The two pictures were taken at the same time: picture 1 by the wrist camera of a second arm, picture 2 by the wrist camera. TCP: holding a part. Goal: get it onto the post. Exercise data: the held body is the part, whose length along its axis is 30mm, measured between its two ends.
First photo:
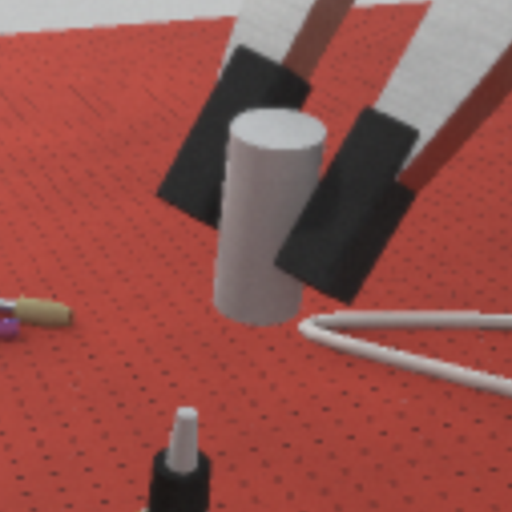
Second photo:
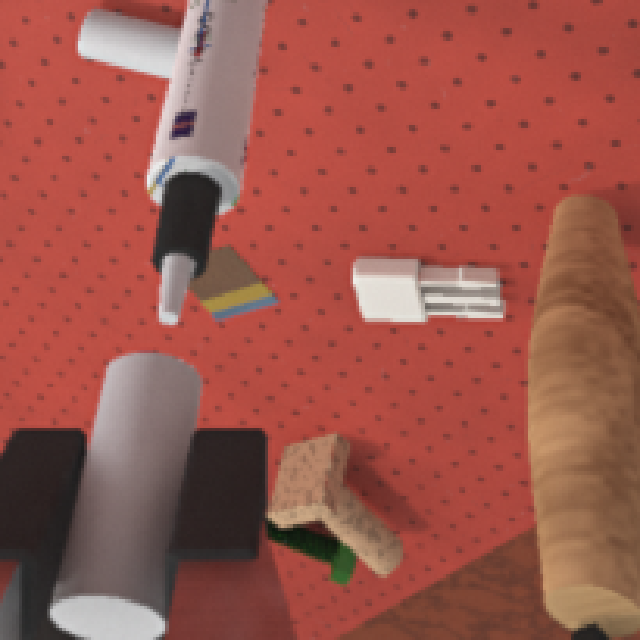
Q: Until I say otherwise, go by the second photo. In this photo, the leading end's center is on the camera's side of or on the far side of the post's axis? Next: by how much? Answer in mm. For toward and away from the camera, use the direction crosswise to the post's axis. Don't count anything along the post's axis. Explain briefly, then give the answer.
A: The second photo: leading end at (154, 377), post at (168, 318)
The first photo: leading end at (256, 303), post at (187, 412)
Let g be the gap along the axis, d the offset away from the second photo's camera, and s the offset to the right in the second photo
s ≈ -0.4 mm
In the second photo it looks 8.0 mm out along the axis: 0.86 g + 0.52 d = 8.0
In the first photo it looks 18.0 mm out along the axis: 0.81 g - 0.36 d - 0.46 s = 18.0
Solving: g = 16.6 mm, d = -12.1 mm
So: 12.1 mm to the camera's side
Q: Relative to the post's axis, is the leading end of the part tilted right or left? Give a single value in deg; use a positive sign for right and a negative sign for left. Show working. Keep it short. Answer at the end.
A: Leading end at (154, 377)
20 mm back along its center line: (125, 530)
If it were straight, that would be at (125, 530)
The difference has a component of 0.0 px right
At about 7.91 px/mm, that's 0.0 / 7.91 = 0.0 mm
Its back end leans asin(0.0 / 20) = 0° that way
So: 0
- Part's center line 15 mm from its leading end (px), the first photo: (266, 219)
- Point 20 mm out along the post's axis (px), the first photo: (197, 306)
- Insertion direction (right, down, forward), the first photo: [0.00, 0.79, 0.62]
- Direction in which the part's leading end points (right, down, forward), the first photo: [0.00, 0.79, 0.62]
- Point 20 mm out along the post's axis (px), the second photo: (145, 442)
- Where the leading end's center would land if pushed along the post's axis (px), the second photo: (174, 275)
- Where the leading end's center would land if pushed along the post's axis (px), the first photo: (245, 389)
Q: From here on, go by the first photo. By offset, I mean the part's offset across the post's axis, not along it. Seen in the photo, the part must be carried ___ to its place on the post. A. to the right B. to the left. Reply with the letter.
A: B
